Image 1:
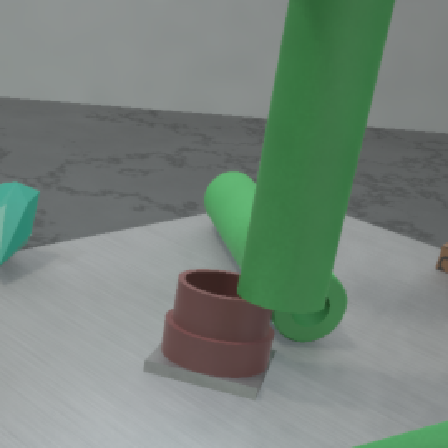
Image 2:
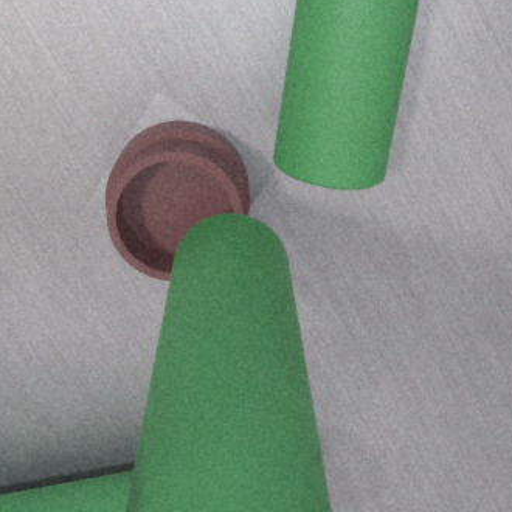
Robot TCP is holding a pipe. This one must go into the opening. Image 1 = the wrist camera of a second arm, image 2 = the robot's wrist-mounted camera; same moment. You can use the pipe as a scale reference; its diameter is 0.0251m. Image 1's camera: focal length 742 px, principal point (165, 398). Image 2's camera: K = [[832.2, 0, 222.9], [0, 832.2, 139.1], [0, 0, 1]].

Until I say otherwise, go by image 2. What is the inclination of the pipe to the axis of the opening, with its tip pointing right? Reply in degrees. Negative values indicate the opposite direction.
0.7
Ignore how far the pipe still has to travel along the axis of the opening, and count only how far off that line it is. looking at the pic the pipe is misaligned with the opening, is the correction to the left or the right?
to the left
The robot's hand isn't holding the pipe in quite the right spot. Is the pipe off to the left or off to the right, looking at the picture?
It's off to the right.
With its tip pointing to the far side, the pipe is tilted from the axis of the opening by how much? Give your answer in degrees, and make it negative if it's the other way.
0.1
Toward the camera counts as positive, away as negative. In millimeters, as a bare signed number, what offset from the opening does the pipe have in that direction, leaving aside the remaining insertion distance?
-10.5
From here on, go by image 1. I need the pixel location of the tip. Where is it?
(280, 298)
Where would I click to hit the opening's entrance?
(227, 284)
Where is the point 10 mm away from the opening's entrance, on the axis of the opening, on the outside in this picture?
(233, 250)
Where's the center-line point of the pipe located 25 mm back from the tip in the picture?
(298, 210)
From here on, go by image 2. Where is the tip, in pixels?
(231, 268)
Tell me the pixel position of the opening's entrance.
(174, 217)
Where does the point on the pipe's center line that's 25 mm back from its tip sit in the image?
(230, 318)
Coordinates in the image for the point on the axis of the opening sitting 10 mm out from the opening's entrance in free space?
(171, 233)
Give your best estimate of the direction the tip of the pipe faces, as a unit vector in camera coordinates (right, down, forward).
[0.01, -0.22, 0.97]
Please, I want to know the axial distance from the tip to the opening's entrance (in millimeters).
0.3
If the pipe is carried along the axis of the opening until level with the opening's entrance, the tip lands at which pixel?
(231, 267)
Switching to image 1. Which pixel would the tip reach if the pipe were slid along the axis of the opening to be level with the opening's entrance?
(280, 299)
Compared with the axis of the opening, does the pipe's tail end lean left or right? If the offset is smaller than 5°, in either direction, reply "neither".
neither
